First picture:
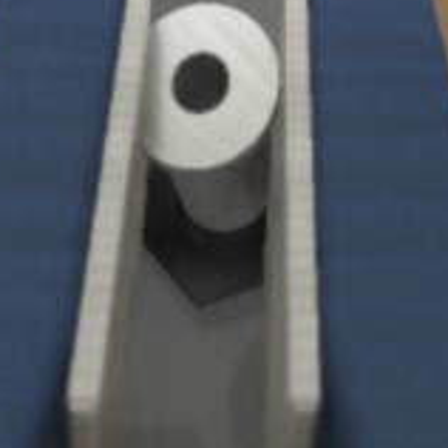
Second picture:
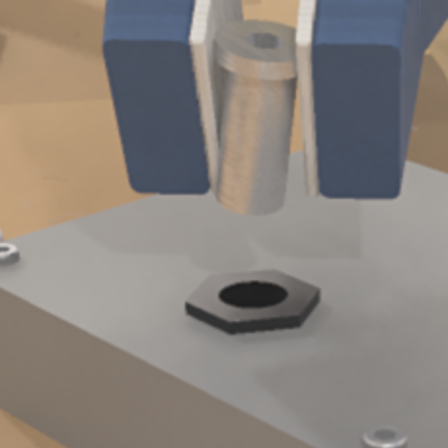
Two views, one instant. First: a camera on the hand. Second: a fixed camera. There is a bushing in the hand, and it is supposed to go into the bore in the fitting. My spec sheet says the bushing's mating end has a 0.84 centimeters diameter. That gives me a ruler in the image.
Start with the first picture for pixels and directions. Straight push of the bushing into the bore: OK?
No. Tilt the bushing's tail end 7° right and 8° toward the bottom of the picture, pivoting on its leading end. Then guide it straight in.
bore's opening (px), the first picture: (223, 196)
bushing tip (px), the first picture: (226, 174)
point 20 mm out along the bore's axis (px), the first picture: (228, 153)
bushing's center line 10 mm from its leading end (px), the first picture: (214, 130)
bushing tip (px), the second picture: (250, 198)
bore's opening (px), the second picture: (253, 294)
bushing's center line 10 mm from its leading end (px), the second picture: (257, 120)
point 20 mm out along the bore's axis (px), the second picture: (248, 135)
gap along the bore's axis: 12.3 mm
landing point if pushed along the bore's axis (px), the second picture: (253, 293)
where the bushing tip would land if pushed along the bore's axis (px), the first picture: (223, 199)
